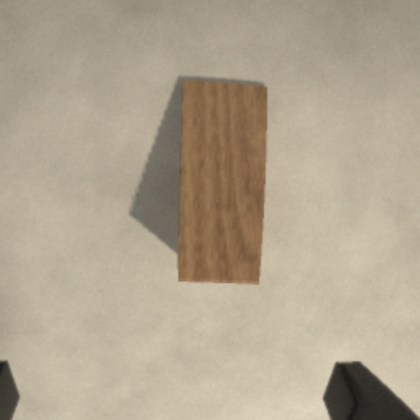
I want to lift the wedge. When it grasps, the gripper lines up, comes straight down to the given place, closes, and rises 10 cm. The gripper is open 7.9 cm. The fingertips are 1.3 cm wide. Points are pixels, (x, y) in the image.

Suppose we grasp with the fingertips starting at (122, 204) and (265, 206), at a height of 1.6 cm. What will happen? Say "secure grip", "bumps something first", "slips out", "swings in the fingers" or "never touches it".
secure grip
